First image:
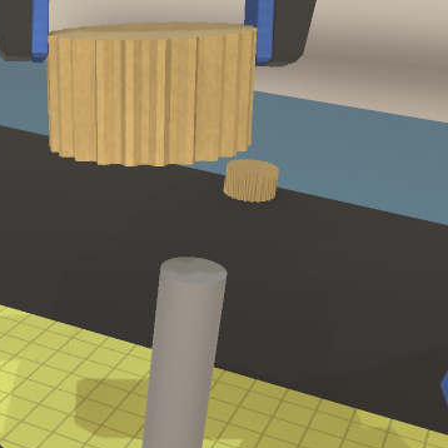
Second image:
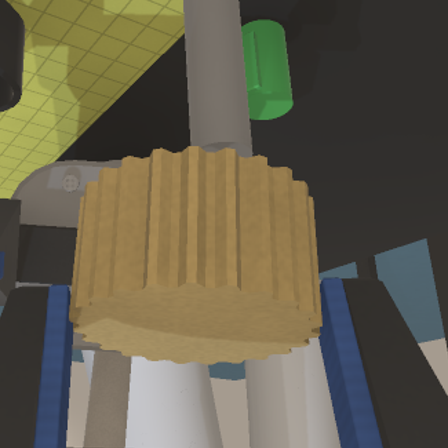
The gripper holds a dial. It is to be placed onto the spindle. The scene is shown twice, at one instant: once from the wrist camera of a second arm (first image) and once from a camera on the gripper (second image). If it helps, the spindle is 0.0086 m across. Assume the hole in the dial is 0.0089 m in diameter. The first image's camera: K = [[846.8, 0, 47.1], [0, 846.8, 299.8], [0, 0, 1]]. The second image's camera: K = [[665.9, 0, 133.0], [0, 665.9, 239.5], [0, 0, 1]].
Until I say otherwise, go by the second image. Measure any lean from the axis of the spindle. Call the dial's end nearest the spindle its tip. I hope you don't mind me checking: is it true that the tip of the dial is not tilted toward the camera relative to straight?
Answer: Yes
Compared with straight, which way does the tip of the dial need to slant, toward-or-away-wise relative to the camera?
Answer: Toward the camera
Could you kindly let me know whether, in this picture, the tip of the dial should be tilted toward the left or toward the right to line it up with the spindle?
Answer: The tip should be tilted toward the left.
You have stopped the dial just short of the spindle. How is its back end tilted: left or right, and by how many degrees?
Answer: Left, 3°
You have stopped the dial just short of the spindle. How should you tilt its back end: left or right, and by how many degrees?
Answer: Right, 3°
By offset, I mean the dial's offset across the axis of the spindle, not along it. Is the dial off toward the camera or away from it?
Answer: toward
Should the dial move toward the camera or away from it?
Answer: away
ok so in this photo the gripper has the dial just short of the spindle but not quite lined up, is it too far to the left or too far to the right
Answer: too far to the left
